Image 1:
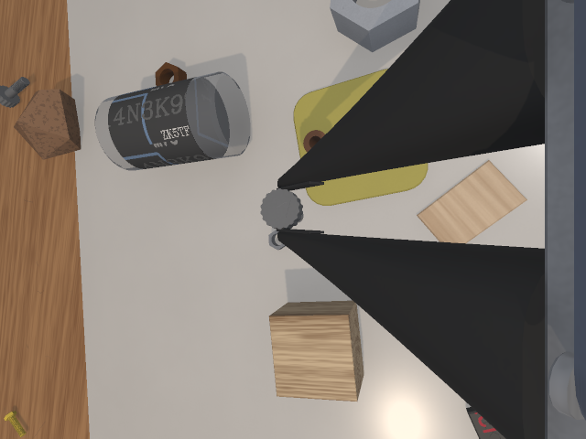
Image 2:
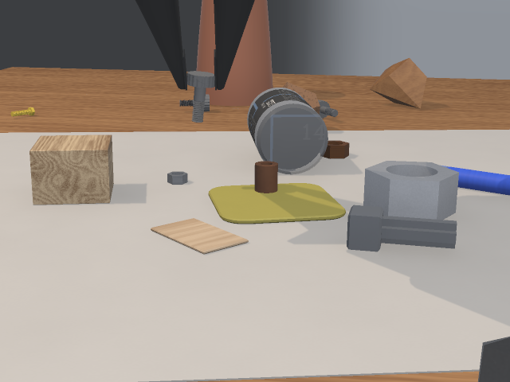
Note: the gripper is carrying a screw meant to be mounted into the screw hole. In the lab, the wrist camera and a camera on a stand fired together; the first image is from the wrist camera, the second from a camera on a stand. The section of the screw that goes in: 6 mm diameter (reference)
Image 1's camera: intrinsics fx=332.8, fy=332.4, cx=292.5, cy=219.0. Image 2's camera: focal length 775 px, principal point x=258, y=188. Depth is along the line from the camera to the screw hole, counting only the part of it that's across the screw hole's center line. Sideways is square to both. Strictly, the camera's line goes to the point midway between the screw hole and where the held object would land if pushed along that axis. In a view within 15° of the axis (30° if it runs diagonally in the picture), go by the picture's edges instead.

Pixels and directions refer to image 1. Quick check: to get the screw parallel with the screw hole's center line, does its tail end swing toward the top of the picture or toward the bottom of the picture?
Down

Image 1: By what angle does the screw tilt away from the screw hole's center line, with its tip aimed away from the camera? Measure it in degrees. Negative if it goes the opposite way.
0

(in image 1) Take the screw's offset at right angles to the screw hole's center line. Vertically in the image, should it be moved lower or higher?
Higher

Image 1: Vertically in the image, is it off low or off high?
Low

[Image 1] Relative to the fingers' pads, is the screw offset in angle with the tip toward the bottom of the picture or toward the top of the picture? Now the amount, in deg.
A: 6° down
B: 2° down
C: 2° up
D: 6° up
A
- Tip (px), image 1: x=296, y=216
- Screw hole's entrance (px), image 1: x=315, y=142
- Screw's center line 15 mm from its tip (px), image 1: x=287, y=211
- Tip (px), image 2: x=197, y=121
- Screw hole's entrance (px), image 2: x=266, y=163
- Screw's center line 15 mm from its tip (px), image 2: x=199, y=92
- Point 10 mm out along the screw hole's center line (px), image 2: x=266, y=144
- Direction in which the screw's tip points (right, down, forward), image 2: [-0.11, 0.94, 0.31]
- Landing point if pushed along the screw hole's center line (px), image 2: x=197, y=162
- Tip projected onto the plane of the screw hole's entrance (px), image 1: x=310, y=216
